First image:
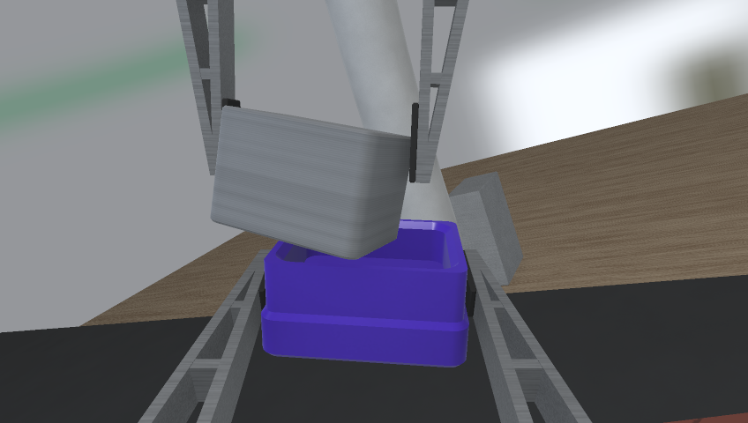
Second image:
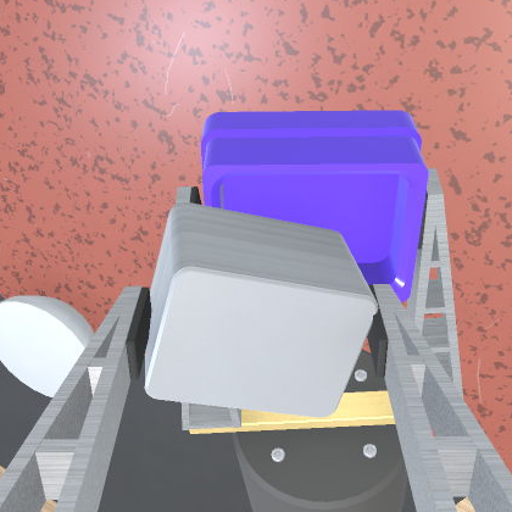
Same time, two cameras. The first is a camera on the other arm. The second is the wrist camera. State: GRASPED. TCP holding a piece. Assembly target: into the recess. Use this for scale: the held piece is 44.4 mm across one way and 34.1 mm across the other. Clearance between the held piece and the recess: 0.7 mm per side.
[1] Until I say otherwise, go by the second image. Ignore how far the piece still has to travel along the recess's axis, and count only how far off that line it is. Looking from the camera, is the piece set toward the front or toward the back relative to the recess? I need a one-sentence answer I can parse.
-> It is set toward the back.

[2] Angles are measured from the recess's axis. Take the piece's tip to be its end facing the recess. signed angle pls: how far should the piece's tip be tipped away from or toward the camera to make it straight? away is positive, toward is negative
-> -7°

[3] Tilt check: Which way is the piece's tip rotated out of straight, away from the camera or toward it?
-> The tip is rotated 7° away from the camera.

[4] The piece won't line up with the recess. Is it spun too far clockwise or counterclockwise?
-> It's spun 17° too far clockwise.

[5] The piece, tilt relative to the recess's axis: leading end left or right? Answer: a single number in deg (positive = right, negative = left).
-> -8

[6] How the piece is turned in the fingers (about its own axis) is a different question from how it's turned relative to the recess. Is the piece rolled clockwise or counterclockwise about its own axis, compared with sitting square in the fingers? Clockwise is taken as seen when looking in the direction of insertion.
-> Clockwise

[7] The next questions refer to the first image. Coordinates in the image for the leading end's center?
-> [307, 230]

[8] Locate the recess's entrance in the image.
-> [370, 239]

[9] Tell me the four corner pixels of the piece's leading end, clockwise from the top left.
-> [207, 220], [274, 207], [396, 239], [353, 261]

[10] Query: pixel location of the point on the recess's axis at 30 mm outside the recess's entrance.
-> [372, 139]

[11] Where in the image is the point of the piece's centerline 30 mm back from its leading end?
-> [323, 124]

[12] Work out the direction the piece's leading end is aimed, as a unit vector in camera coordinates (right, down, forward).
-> [-0.17, 0.97, 0.18]

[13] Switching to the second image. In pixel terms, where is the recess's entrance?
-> [312, 239]

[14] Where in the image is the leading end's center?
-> [244, 274]

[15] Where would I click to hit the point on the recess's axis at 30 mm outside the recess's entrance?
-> [321, 321]

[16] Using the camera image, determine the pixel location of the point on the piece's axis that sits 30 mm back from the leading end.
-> [261, 348]

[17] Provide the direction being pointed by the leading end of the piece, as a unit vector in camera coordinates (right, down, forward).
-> [-0.14, -0.45, 0.88]

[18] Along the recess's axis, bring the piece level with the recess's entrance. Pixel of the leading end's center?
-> [244, 263]

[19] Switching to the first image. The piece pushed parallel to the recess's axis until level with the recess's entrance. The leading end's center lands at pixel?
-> [308, 245]

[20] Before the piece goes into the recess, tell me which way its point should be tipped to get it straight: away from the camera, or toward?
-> Away

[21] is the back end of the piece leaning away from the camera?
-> yes
